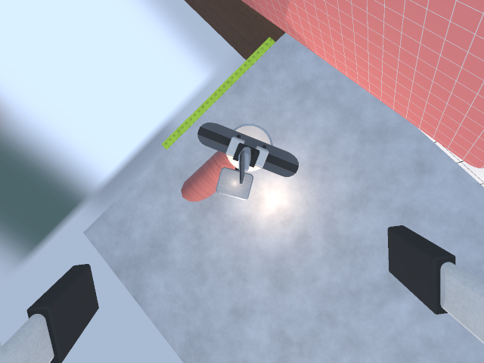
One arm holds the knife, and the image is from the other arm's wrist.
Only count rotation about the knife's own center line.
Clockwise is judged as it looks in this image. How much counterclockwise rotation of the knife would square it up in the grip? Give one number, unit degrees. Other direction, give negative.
-22
